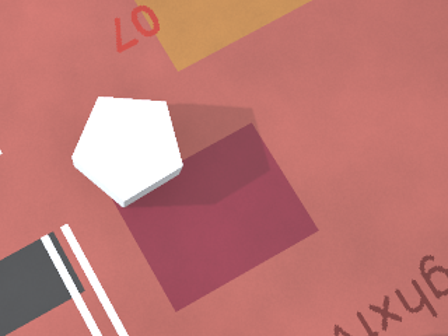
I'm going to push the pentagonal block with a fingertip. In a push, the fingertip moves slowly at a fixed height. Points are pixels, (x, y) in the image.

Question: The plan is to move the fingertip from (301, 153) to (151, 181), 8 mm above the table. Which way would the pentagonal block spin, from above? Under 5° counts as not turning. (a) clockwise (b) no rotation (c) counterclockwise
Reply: a
